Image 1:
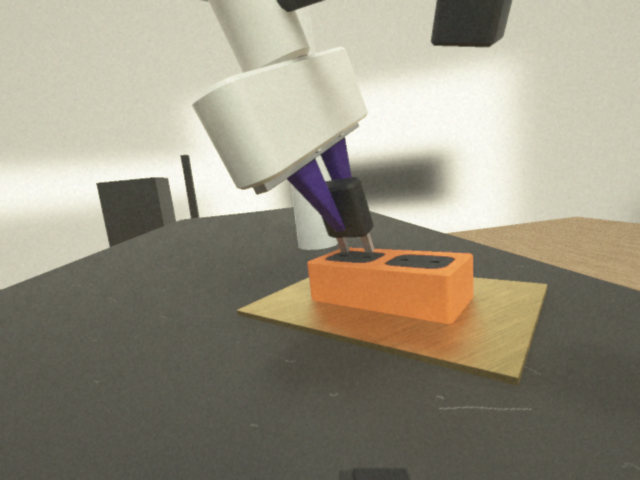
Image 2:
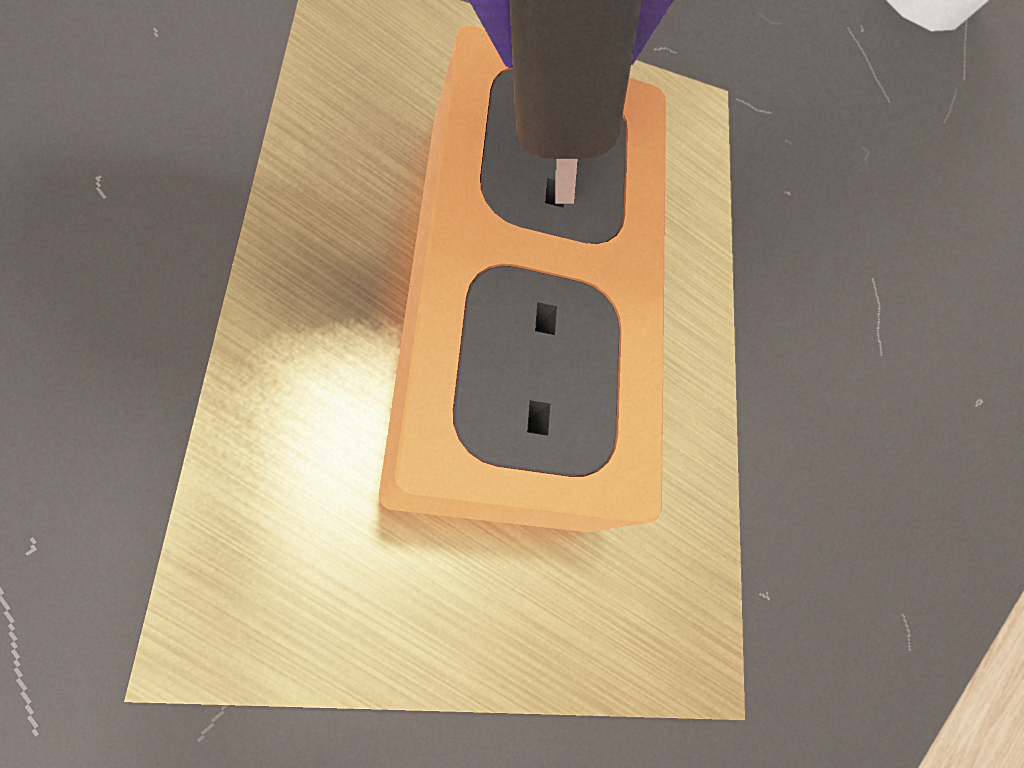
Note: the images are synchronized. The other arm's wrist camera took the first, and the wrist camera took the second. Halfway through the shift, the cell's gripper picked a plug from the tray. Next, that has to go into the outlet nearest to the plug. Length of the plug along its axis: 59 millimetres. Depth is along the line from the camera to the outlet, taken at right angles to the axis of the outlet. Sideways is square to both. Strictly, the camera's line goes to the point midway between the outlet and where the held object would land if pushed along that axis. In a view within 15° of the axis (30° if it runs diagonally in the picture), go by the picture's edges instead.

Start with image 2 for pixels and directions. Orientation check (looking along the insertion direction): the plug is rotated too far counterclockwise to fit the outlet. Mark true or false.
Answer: True

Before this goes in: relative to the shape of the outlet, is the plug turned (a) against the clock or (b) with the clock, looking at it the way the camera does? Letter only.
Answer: a

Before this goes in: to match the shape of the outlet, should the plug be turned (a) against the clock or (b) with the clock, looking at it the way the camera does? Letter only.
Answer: b

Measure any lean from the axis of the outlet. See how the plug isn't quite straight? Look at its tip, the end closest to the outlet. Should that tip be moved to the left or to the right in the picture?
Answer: Left

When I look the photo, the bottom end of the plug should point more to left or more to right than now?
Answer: left

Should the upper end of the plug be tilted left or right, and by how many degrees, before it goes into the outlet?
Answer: Right, 19 degrees

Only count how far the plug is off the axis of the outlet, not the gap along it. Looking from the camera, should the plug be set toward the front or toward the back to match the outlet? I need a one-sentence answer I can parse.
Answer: It should be set toward the back.

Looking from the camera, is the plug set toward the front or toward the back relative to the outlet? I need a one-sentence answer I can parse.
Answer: It is set toward the front.

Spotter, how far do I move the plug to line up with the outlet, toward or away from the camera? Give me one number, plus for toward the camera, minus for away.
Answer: -2.6 mm
